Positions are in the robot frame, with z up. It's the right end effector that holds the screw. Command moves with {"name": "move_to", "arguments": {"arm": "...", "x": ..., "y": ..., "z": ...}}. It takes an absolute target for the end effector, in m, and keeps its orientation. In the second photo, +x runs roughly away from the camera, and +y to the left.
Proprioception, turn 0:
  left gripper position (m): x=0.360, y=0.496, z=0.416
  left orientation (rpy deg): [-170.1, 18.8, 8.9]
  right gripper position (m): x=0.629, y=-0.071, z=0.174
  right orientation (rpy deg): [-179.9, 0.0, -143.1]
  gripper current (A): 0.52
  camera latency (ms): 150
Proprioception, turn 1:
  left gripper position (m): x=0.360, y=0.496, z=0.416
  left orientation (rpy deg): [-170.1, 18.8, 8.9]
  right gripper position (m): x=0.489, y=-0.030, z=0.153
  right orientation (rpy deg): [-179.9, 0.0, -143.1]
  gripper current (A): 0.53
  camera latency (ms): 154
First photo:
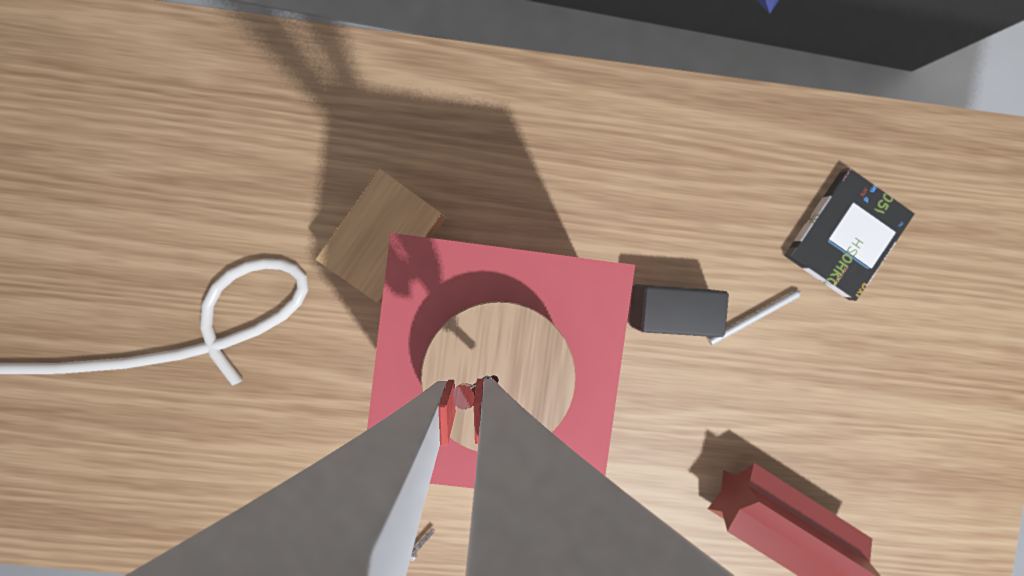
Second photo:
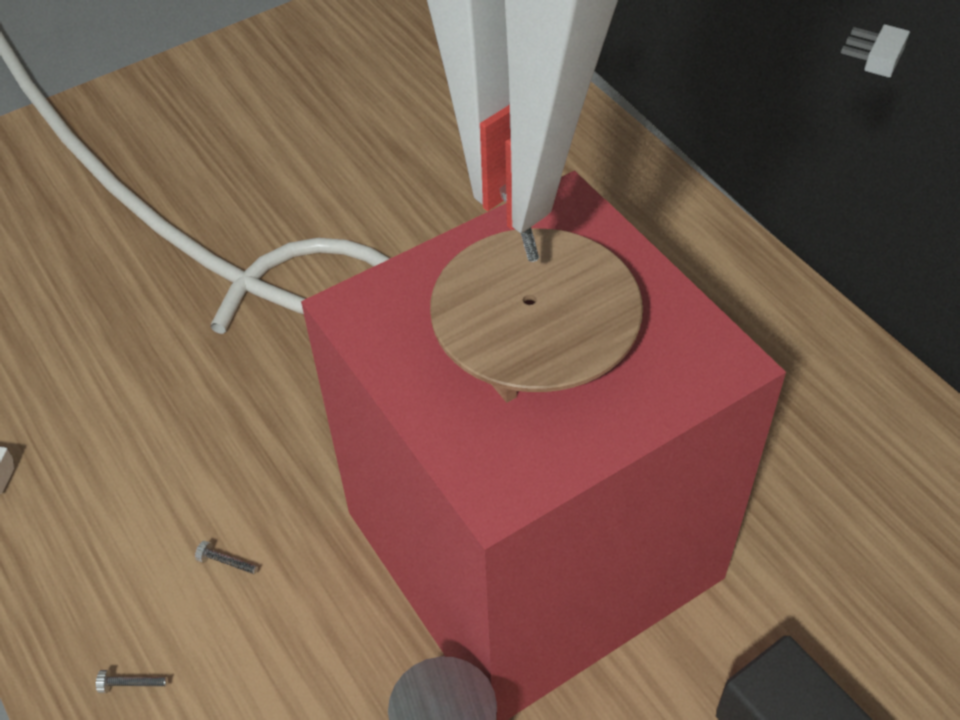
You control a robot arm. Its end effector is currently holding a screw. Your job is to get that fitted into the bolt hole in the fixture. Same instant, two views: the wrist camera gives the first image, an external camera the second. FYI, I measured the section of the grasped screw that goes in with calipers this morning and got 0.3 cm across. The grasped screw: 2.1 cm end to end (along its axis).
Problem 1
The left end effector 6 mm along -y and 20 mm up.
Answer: {"name": "move_to", "arguments": {"arm": "left", "x": 0.360, "y": 0.490, "z": 0.436}}
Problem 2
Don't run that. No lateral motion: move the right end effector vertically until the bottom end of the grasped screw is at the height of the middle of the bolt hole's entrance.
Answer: {"name": "move_to", "arguments": {"arm": "right", "x": 0.489, "y": -0.030, "z": 0.141}}
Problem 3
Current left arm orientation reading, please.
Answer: [-170.1, 18.8, 8.9]
